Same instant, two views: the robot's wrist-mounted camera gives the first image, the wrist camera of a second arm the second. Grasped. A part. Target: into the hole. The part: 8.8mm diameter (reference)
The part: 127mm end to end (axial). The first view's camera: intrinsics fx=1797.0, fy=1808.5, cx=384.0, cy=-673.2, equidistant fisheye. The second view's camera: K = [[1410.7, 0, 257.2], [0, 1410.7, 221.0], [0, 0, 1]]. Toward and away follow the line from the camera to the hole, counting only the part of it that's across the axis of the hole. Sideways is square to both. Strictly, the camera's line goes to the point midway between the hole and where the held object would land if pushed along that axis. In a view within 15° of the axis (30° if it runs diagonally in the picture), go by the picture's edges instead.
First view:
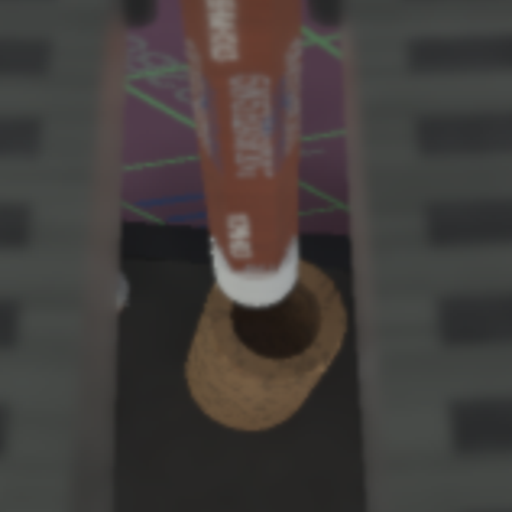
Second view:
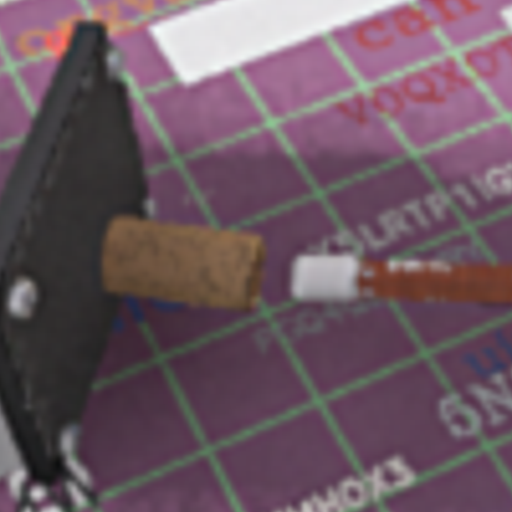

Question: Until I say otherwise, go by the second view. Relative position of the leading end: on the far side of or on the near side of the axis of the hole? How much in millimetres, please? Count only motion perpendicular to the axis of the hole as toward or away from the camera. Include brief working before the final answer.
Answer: The second view: leading end at [295, 276], hole at [256, 273]
The first view: leading end at [256, 270], hole at [276, 316]
Let g be the gap along the axis, d the offset away from the second view's camera, and s the offset downward in the second view
s ≈ -0.4 mm
In the second view it looks 7.8 mm out along the axis: 0.98 g + 0.19 d = 7.8
In the first view it looks -4.2 mm across the axis (right is positive): -0.87 d + 0.5 s = -4.2
Solving: g = 7.1 mm, d = 4.6 mm
Answer: 4.6 mm to the far side
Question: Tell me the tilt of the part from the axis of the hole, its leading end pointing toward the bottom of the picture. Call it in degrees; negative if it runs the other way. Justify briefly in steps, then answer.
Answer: Leading end at [295, 276]
30 mm back along its center line: [444, 282]
If it were straight, that would be at [443, 297]
The difference has a component of 14.9 px toward the top of the picture
At about 5.02 px/mm, that's 14.9 / 5.02 = 3.0 mm
Its rear end leans asin(3.0 / 30) = 6° that way, so its leading end points toward the bottom of the picture
Answer: +6
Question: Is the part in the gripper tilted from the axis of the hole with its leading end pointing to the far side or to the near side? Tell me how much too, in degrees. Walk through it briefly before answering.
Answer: If it were straight, the part would be seen about 81° from end-on
It's seen about 85° from end-on
Its rear end leans 85 - 81 = 4° to the far side, so its leading end points to the near side
Answer: 4 degrees to the near side
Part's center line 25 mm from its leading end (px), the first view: [252, 201]
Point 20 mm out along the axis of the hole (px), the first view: [299, 271]
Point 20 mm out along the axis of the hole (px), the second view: [355, 287]
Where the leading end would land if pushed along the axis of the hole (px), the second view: [261, 272]
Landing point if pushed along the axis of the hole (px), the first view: [249, 286]
